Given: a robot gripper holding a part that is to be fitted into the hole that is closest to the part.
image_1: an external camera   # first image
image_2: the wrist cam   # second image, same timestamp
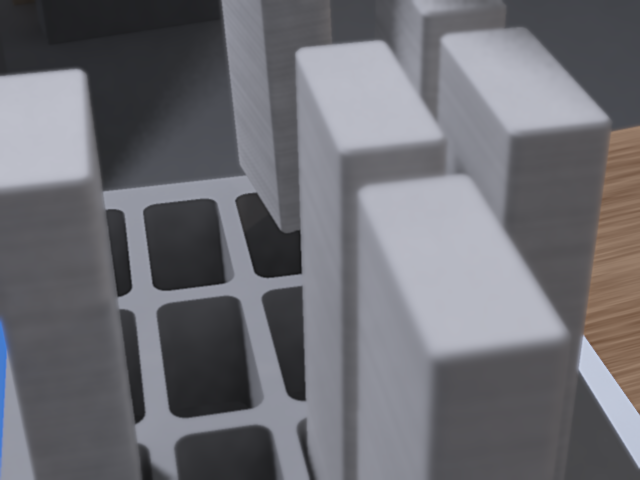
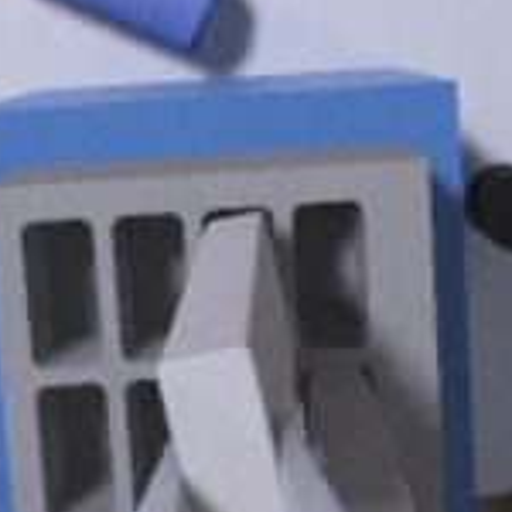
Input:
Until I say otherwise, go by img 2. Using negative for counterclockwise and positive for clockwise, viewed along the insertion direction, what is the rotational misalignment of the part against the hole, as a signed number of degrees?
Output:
-9°

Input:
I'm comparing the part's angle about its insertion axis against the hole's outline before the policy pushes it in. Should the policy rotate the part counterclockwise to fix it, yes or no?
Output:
No.

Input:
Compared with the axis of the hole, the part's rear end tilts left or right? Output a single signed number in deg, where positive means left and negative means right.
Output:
2

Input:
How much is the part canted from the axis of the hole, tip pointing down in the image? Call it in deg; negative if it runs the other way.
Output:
-1

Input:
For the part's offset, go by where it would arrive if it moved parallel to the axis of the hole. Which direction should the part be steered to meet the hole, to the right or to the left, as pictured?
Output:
It should be steered to the left.

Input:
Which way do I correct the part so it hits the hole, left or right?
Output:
left

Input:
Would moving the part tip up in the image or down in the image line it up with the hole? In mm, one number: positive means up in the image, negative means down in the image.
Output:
-1.4

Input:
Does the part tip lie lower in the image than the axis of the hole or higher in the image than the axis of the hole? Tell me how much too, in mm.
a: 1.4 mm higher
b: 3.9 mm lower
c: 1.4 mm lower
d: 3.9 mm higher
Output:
a

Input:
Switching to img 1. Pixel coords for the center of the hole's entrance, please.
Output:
(282,230)

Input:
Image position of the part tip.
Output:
(288,190)

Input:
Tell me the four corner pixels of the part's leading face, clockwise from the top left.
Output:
(240,164), (292,152), (340,219), (284,233)

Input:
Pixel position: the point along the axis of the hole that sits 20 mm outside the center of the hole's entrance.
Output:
(278,137)

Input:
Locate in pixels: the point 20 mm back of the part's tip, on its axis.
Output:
(280,96)

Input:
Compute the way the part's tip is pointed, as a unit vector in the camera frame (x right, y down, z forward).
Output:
[0.05, 0.82, 0.57]

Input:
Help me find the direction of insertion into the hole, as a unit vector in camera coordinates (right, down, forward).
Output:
[0.02, 0.84, 0.54]

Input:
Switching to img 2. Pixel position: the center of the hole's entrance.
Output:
(241,282)

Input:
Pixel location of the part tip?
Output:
(250,283)

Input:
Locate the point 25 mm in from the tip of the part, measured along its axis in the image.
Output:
(245,319)

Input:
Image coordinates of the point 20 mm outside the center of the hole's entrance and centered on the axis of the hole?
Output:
(242,306)

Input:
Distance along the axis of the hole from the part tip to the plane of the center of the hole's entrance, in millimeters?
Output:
7.8 mm

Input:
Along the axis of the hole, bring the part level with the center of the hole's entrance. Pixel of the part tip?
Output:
(249,275)

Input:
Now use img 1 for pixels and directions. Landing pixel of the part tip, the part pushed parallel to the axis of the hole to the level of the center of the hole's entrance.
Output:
(289,225)
